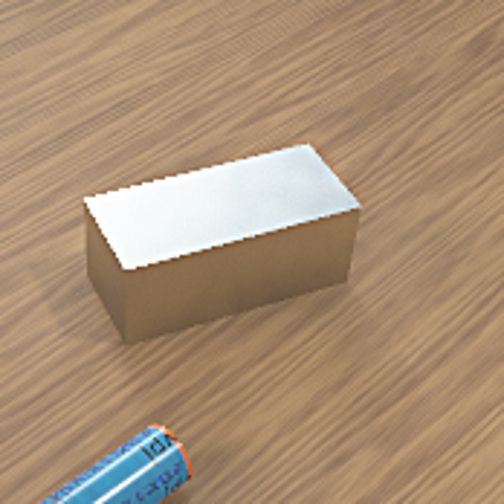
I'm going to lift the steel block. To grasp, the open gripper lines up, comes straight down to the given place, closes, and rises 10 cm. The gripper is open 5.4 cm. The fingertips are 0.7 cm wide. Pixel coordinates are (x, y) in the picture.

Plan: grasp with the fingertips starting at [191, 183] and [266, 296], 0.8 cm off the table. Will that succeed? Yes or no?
Yes
